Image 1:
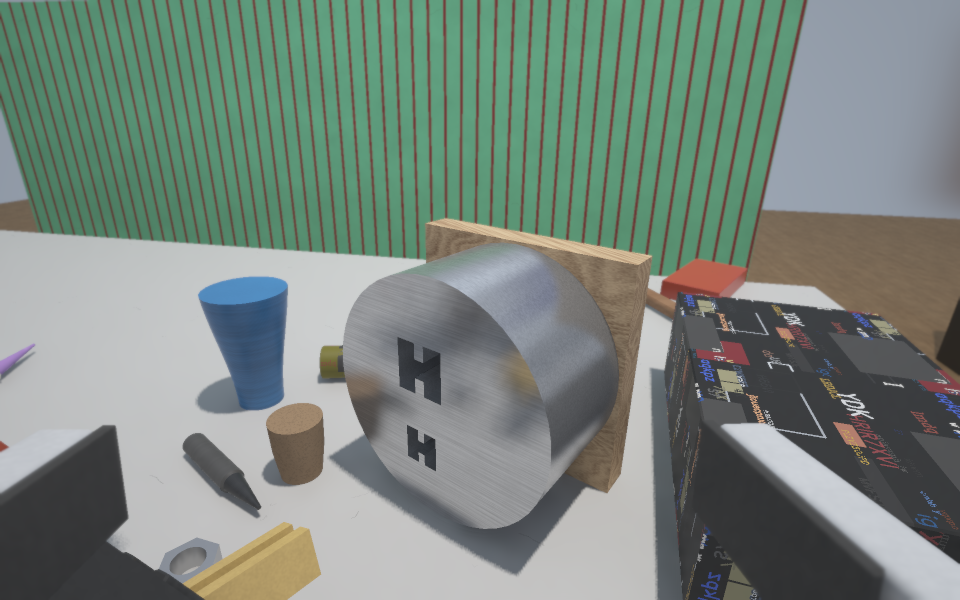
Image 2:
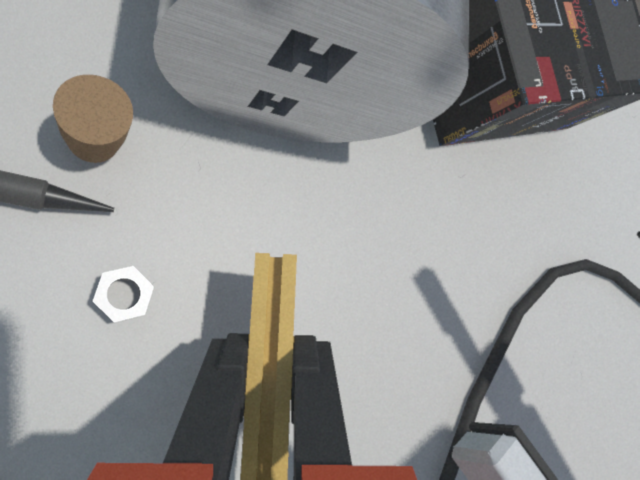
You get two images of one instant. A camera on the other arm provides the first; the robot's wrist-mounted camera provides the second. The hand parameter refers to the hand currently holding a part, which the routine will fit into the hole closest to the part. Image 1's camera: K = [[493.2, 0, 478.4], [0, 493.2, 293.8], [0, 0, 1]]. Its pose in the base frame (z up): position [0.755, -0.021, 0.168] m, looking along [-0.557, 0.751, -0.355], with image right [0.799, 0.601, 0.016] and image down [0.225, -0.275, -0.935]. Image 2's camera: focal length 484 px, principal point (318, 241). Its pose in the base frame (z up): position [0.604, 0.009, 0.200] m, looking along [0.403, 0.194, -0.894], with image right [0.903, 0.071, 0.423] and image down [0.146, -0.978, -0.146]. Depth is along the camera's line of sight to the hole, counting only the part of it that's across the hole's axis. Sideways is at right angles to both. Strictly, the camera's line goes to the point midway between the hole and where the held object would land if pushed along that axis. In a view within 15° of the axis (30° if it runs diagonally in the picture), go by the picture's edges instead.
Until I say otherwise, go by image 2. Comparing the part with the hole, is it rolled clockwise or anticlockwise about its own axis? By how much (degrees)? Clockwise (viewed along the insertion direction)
anticlockwise, 21°
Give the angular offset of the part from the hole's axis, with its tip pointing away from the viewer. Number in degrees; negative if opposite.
5
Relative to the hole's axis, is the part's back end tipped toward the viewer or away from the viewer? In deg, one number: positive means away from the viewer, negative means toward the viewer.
-5
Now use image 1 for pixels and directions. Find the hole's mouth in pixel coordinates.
(421, 447)
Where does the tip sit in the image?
(302, 547)
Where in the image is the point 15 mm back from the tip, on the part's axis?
(250, 582)
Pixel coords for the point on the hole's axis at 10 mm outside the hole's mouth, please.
(401, 462)
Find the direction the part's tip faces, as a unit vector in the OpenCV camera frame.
[0.59, -0.19, 0.78]
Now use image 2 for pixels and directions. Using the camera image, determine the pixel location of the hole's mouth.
(272, 103)
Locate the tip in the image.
(276, 258)
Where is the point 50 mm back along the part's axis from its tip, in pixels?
(267, 422)
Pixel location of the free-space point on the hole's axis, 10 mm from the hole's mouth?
(270, 130)
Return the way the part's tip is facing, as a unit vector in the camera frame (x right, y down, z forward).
[0.03, -0.96, 0.27]
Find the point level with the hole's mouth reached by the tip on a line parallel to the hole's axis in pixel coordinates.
(290, 105)
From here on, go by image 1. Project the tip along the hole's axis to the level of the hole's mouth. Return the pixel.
(432, 448)
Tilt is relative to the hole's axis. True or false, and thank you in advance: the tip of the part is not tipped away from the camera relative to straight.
False
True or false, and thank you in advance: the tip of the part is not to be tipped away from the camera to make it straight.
True
